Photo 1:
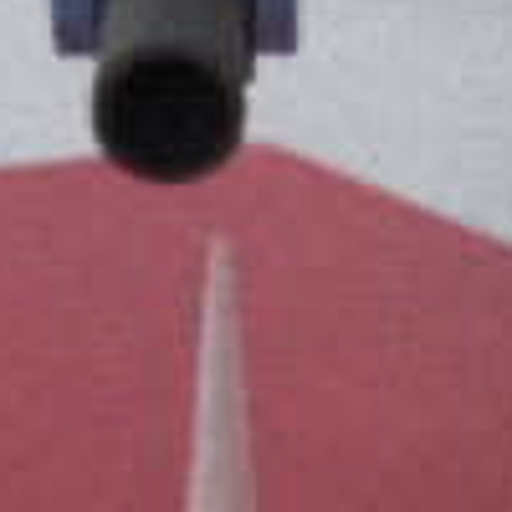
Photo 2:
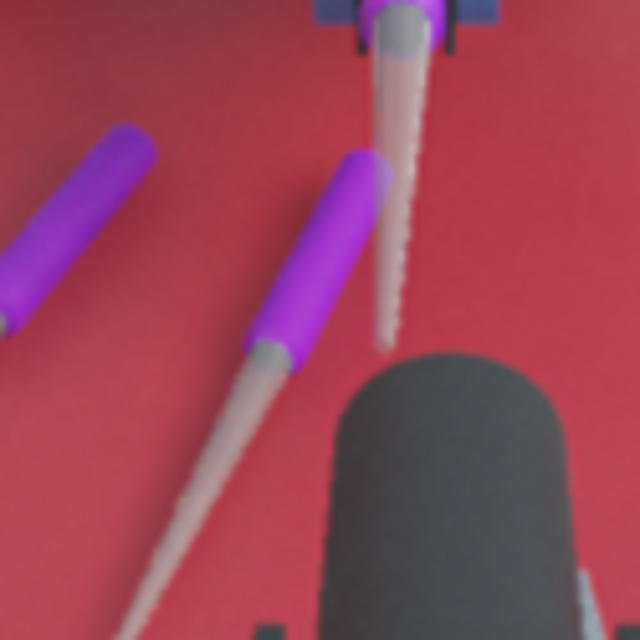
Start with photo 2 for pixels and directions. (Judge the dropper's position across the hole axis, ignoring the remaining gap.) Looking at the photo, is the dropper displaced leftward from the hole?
Yes

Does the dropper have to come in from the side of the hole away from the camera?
Yes

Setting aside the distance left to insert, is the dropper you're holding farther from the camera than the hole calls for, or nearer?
Farther
